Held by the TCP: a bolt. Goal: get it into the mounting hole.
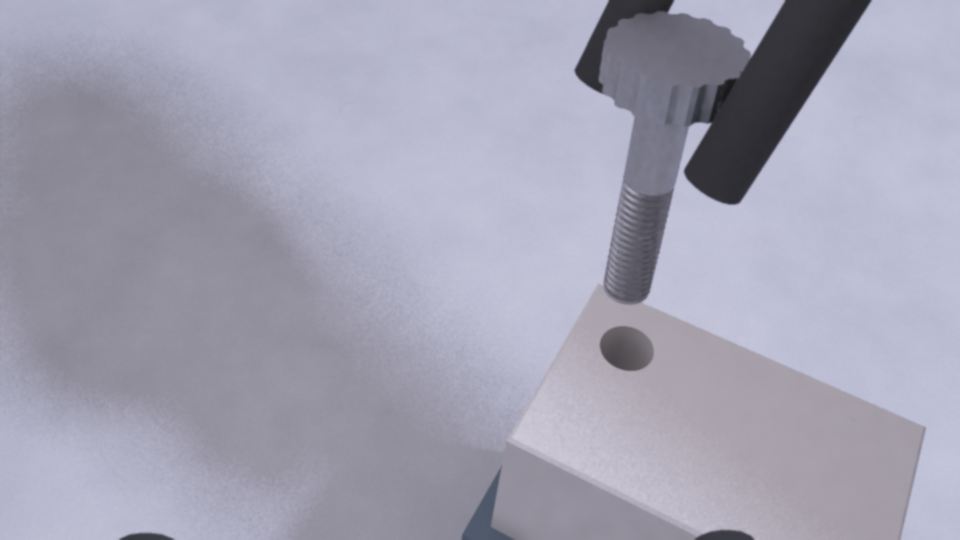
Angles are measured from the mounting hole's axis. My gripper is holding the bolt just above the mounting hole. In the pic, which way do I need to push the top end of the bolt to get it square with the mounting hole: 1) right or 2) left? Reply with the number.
1
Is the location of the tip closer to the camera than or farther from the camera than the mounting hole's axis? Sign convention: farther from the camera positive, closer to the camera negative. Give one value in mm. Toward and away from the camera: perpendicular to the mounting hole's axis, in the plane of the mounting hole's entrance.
8.6
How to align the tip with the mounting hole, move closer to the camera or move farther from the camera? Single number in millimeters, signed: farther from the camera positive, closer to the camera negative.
-8.6
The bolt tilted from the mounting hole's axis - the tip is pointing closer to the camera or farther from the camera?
Closer
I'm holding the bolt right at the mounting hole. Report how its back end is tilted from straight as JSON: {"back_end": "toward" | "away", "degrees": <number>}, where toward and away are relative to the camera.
{"back_end": "away", "degrees": 5.2}
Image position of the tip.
(626, 289)
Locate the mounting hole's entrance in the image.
(626, 348)
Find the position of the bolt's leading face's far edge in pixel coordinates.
(631, 274)
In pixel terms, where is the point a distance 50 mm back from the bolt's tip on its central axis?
(670, 82)
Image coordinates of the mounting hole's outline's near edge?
(620, 369)
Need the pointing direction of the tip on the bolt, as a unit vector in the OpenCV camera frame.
[-0.04, 0.72, 0.70]
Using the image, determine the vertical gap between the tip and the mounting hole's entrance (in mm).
7.9 mm
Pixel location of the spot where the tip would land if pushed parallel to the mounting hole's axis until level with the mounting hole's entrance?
(619, 311)
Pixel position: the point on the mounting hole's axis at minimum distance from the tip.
(634, 325)
